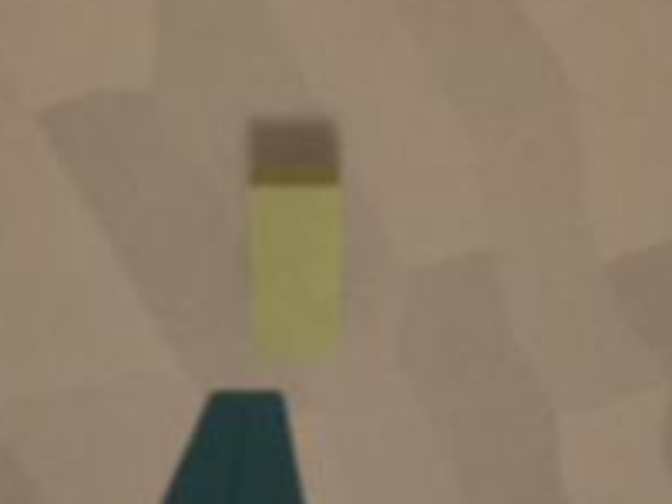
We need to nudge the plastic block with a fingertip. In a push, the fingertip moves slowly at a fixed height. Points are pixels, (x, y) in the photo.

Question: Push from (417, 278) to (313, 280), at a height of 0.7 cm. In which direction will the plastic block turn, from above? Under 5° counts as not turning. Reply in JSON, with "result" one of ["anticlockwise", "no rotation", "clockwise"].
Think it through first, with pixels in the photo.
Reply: In the photo, it goes mostly left.
The center of mass is at (296, 260).
The push's line passes below the center of mass.
Pushing left, below the center of mass, turns it clockwise.
Answer: {"result": "clockwise"}
